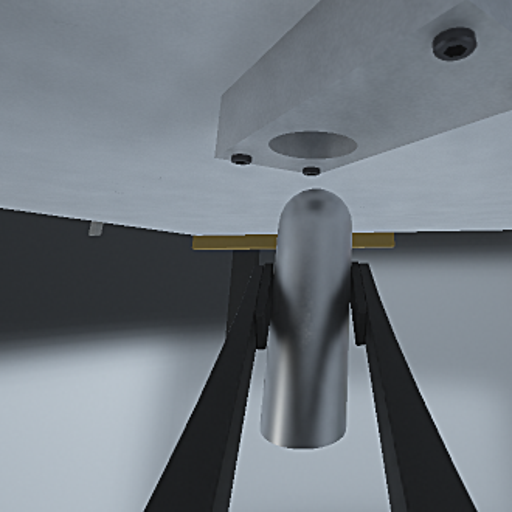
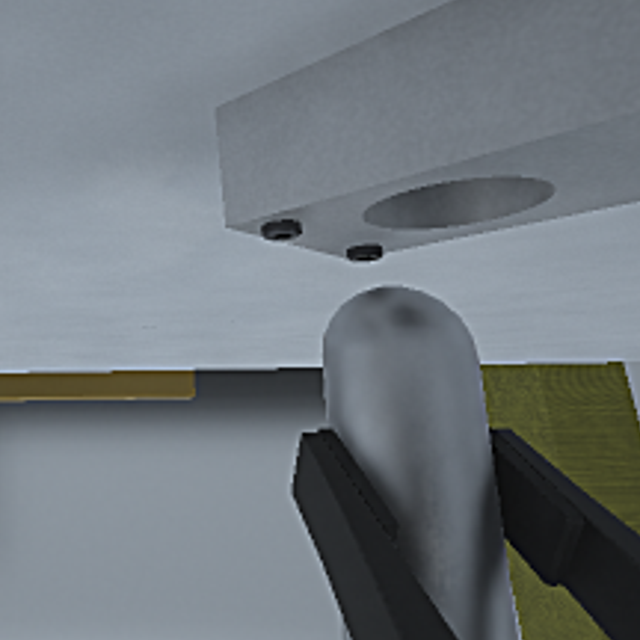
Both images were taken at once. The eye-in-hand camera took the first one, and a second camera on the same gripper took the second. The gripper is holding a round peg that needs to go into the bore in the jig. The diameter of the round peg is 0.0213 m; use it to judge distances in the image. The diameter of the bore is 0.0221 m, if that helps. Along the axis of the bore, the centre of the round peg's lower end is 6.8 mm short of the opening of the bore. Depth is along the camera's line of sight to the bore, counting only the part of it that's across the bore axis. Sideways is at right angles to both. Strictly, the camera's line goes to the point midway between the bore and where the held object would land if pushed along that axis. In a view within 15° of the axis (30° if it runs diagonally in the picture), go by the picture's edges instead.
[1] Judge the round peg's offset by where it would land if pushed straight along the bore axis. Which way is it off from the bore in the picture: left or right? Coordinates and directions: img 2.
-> Left
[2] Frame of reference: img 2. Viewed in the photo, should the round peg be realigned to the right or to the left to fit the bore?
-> Right
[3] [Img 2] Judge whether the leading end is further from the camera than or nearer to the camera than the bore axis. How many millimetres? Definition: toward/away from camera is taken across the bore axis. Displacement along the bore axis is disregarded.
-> Further, 18.0 mm
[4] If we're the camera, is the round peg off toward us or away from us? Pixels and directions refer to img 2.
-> away from us
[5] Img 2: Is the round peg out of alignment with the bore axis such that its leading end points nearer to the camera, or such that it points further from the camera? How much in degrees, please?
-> 0°
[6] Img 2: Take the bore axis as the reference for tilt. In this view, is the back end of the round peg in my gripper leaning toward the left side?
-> Yes
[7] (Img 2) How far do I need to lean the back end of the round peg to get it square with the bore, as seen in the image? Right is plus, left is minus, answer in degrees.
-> 3°
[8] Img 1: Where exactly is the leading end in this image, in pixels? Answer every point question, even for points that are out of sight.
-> x=317, y=189
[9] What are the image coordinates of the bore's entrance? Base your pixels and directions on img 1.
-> x=313, y=146
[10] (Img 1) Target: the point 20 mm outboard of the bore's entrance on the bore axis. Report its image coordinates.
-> x=311, y=229
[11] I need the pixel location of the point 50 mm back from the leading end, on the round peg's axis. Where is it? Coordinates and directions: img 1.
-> x=305, y=384
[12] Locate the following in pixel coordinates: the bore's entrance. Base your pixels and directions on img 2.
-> x=453, y=206
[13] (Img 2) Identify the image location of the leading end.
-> x=389, y=288
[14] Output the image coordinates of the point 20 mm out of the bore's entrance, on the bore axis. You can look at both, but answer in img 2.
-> x=486, y=363
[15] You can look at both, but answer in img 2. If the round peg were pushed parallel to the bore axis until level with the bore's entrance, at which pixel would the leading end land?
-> x=382, y=246
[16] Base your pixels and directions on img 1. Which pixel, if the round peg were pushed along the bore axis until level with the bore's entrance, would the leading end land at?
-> x=318, y=167
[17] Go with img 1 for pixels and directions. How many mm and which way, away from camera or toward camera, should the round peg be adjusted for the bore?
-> 20.5 mm toward the camera.
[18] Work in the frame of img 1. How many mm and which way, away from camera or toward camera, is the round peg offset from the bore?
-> 20.5 mm away from the camera.
